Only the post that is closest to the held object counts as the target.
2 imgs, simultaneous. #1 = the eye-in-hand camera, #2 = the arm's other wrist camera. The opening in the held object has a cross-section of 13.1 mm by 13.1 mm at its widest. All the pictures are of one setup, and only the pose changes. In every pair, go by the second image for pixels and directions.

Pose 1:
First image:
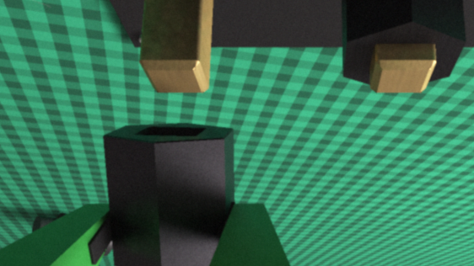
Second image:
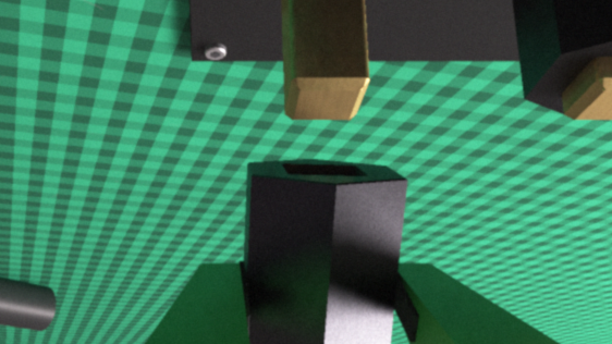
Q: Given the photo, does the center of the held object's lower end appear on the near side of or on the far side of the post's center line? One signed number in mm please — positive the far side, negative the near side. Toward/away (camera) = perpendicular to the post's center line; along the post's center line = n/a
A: 1.8
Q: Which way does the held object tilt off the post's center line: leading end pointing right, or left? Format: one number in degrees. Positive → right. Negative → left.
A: 7
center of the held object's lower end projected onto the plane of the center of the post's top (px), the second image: (320, 111)

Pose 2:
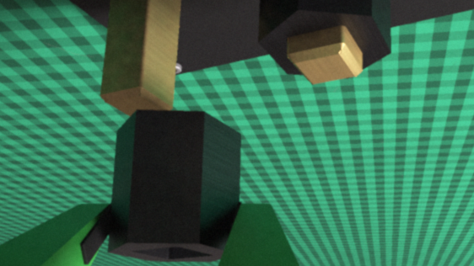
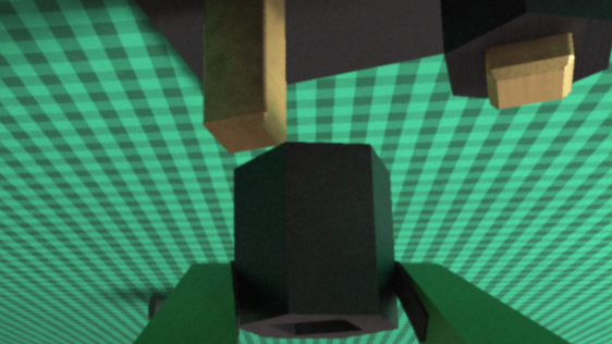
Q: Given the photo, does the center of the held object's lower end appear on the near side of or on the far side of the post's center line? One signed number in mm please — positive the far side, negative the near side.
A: -3.0
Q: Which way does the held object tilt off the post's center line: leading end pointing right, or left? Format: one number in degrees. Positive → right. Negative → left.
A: -1
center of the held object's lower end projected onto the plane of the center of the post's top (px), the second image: (311, 130)
